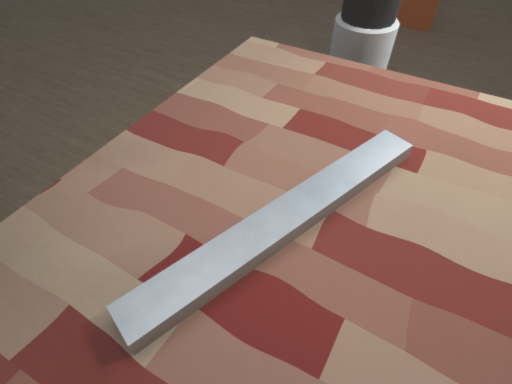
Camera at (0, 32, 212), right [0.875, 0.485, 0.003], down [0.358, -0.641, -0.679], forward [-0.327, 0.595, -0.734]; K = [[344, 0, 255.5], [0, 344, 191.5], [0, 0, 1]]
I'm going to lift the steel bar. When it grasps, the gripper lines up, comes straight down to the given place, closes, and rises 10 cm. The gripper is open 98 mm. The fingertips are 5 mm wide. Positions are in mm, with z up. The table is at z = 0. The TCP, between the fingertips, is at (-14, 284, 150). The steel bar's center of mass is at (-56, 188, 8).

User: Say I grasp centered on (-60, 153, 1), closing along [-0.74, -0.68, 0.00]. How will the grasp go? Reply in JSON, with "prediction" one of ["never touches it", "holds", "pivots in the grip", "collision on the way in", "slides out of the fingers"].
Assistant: {"prediction": "collision on the way in"}
